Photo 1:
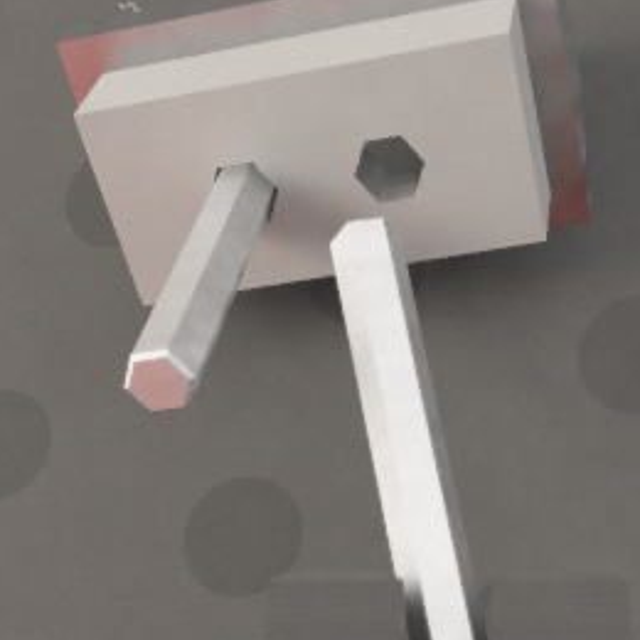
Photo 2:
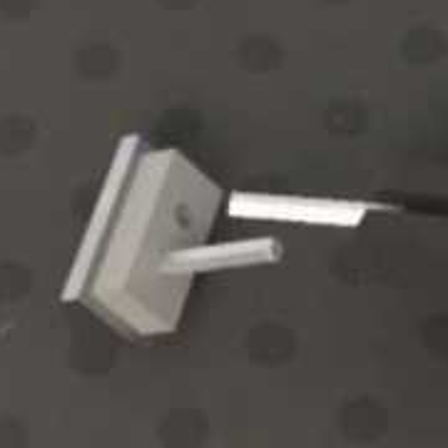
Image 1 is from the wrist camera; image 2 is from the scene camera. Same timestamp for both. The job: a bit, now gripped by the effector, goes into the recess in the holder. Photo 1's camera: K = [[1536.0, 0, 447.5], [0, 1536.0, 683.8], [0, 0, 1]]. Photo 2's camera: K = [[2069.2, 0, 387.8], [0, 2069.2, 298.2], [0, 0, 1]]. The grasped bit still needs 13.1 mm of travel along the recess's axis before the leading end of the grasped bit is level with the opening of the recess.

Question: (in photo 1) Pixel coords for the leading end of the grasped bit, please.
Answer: [364, 235]

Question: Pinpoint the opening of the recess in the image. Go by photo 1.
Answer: [389, 169]

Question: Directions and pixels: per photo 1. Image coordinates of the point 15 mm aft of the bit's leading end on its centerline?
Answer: [405, 434]

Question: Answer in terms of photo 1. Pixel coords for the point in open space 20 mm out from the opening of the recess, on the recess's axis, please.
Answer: [354, 295]

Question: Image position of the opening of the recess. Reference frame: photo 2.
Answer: [184, 215]

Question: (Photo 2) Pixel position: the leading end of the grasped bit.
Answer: [231, 205]

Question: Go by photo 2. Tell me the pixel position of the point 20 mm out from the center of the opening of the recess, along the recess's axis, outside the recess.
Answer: [261, 203]

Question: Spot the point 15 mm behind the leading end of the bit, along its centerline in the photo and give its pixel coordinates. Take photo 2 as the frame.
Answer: [308, 211]

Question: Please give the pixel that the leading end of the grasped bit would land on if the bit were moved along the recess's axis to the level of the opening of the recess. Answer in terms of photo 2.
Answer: [181, 212]

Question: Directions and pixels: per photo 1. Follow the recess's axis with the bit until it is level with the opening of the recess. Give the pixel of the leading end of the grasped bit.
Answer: [387, 157]

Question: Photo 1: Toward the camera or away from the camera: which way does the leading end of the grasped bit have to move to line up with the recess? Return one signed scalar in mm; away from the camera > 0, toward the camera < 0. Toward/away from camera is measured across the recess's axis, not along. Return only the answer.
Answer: 1

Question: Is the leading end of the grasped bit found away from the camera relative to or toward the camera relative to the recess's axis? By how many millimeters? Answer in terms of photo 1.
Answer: 1 mm toward

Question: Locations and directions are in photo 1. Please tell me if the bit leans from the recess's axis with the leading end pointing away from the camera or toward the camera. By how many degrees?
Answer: 27° toward

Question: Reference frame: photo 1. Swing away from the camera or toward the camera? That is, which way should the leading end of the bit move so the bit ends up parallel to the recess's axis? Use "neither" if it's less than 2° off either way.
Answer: Away

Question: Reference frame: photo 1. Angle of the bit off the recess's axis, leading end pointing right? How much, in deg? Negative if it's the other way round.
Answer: -24

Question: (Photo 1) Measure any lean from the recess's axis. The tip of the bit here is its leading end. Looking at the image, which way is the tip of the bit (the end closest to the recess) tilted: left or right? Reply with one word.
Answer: left

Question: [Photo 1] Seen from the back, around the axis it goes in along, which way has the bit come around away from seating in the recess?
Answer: Clockwise

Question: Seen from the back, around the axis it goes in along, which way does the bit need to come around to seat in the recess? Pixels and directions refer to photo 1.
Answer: Counterclockwise

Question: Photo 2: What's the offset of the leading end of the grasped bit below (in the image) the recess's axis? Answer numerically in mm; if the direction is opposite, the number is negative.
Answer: -1
